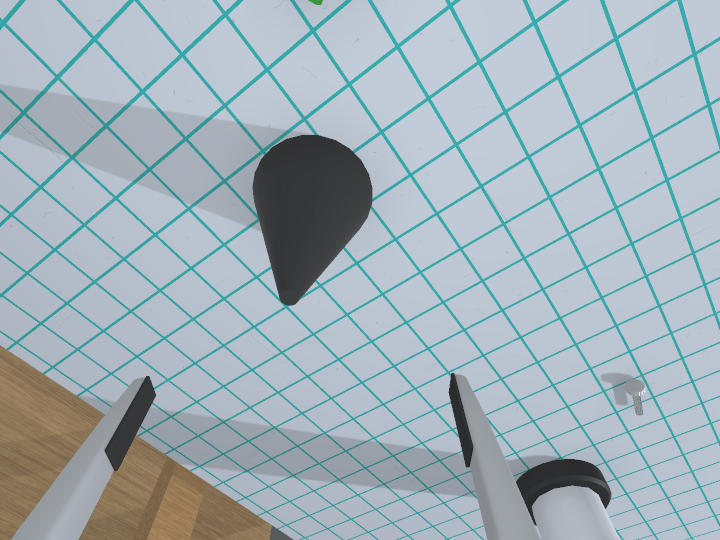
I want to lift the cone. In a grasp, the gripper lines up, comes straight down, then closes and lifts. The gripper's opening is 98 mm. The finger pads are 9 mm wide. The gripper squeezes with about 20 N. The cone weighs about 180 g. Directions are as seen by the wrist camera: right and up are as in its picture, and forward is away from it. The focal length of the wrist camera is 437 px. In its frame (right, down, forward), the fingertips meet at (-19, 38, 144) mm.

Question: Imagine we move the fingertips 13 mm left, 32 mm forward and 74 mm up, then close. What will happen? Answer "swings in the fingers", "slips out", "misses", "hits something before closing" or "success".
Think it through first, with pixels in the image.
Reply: Open fingertips: (158, 180) and (401, 178)
Their height above the table: 96 mm
Way in: clear.
Between the pads: nothing. They close 31 mm to the side of it.
Answer: misses

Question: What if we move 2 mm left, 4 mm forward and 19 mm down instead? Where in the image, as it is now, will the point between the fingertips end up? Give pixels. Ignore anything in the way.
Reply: (295, 438)

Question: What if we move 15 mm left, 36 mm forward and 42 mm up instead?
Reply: (276, 259)
